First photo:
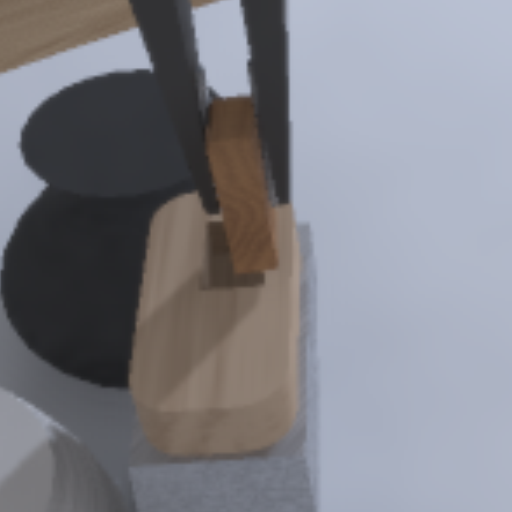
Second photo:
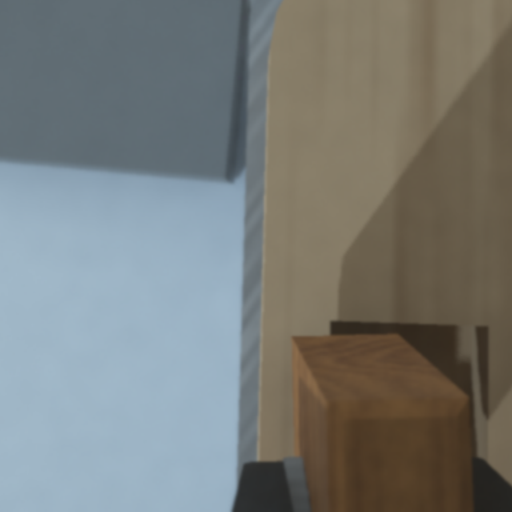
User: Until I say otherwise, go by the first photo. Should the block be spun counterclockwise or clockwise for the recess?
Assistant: Clockwise
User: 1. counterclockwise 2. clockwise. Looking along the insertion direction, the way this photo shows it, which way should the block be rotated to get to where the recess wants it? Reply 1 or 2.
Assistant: 2
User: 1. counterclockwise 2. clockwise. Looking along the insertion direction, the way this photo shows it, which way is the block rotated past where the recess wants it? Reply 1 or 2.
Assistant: 1
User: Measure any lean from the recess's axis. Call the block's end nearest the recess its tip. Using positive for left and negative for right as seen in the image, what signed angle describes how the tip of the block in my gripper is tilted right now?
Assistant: -2°
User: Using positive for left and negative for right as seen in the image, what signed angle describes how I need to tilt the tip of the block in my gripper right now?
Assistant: 2°
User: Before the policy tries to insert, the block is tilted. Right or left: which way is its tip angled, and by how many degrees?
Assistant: Right, 2 degrees
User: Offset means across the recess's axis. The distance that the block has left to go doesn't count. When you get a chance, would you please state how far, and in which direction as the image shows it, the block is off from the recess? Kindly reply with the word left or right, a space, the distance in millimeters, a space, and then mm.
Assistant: right 5.1 mm
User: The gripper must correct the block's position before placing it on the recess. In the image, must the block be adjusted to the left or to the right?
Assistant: To the left
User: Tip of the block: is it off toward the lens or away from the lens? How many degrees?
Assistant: Toward the lens, 3°
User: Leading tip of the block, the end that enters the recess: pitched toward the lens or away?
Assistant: Toward the lens
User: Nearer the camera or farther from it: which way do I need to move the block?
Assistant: Farther from it.
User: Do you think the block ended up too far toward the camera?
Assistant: Yes
